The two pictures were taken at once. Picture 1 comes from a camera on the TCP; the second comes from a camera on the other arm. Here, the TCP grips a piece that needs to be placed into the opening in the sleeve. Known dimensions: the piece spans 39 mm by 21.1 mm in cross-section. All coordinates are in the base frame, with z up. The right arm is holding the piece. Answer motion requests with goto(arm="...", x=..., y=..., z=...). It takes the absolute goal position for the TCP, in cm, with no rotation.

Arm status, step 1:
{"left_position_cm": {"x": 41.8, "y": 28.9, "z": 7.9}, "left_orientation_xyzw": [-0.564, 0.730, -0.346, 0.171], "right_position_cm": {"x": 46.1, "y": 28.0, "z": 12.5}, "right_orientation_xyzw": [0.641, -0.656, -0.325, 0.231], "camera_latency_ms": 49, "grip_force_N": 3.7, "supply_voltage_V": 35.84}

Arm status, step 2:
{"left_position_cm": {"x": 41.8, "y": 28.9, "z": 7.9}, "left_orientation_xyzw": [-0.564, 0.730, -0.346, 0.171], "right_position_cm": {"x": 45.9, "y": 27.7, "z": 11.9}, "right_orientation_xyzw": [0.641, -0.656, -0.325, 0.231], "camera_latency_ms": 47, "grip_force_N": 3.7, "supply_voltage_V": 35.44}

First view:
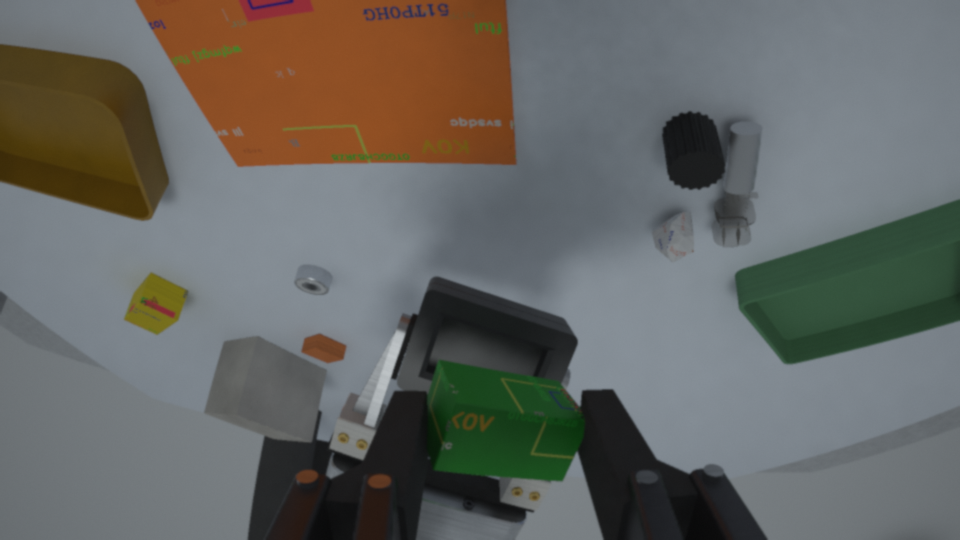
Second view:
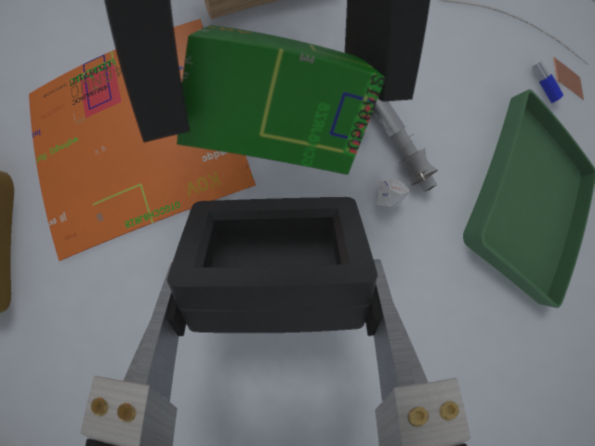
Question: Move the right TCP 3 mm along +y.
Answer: goto(arm="right", x=45.9, y=28.0, z=11.9)
